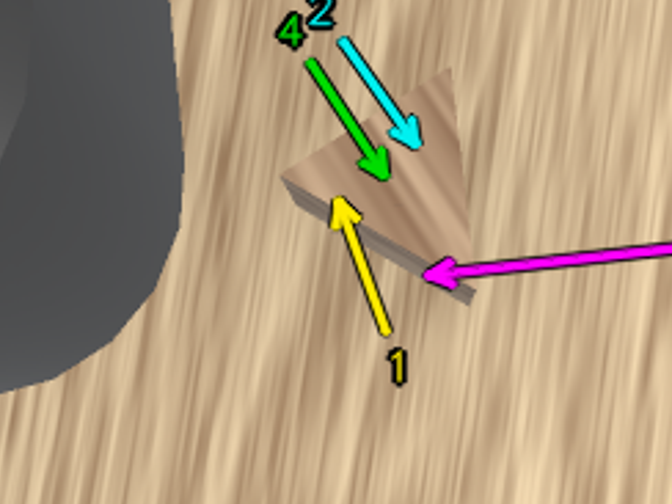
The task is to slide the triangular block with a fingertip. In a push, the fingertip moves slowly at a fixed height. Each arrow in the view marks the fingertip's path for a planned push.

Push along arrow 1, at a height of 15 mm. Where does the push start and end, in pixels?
From (386, 331) to (338, 201)

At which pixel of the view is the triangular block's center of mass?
(402, 192)

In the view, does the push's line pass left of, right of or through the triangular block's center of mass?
Left of it

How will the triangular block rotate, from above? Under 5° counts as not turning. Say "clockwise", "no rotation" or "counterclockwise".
clockwise
